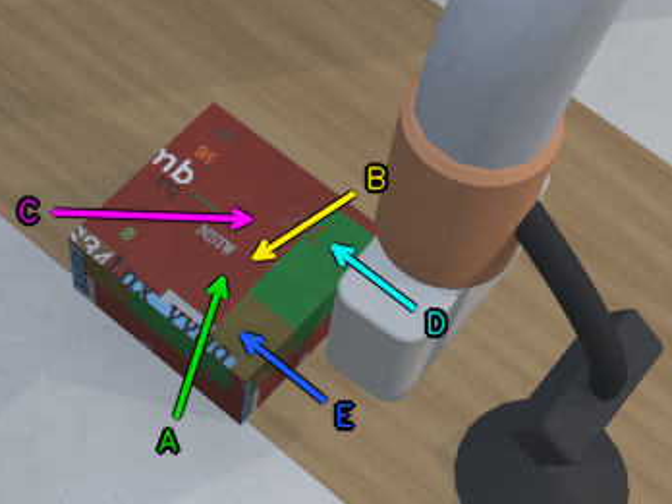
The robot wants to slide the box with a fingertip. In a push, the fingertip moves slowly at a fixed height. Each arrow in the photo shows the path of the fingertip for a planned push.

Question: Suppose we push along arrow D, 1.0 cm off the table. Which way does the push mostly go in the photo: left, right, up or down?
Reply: left

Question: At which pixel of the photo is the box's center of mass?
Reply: [227, 261]

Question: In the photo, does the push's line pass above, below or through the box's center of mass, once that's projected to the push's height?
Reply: Above it

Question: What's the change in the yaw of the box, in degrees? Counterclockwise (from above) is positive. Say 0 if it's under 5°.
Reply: 16
